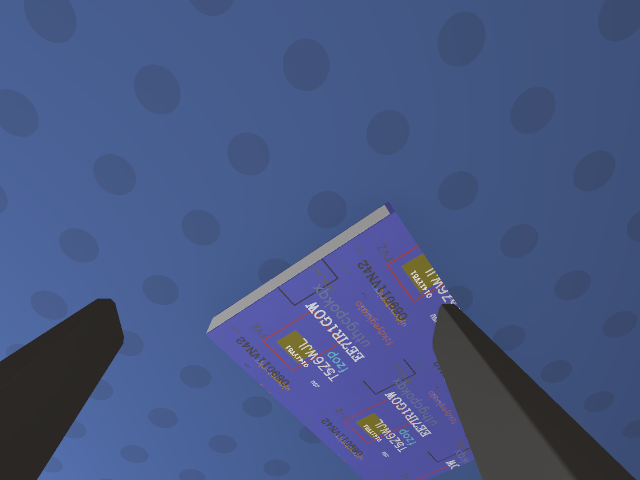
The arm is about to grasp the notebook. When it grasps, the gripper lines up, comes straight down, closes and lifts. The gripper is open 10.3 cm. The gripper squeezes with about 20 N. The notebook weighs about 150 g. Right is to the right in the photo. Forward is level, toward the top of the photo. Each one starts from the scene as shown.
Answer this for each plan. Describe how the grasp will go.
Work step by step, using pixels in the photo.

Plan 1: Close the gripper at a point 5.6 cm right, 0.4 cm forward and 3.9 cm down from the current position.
Open fingertips: [297, 255] and [535, 260]
Their height above the table: 0.4 cm
Way in: a finger hits the notebook at [296, 278].
Answer: A finger hits the notebook on the way in.

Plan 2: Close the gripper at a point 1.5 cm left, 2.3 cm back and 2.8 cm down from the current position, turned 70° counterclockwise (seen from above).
Open fingertips: [221, 405] and [293, 221]
Their height above the table: 1.5 cm
Way in: clear.
Between the pads: nothing. They close 0.2 cm short of it.
Answer: The fingers miss it, and close on air.
